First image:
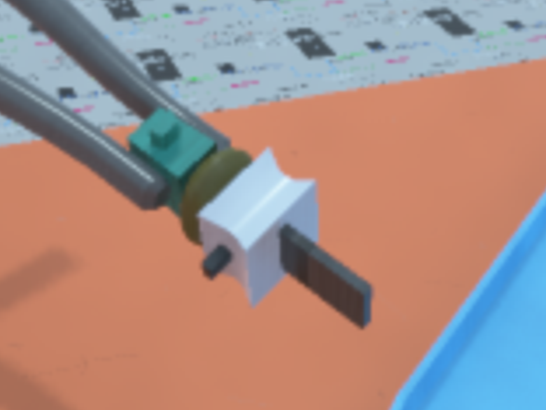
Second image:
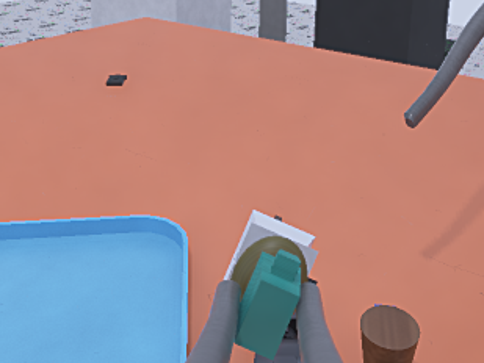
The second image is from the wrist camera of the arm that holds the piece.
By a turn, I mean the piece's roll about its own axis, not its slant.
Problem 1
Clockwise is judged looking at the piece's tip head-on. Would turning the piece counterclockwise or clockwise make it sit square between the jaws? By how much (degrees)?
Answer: 21° clockwise
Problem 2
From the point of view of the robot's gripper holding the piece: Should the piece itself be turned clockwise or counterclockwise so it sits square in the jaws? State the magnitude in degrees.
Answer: 21° counterclockwise
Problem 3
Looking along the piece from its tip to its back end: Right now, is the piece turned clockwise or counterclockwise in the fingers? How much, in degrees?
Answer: 21° counterclockwise
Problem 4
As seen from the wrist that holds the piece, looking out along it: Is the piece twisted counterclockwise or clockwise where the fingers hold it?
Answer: clockwise
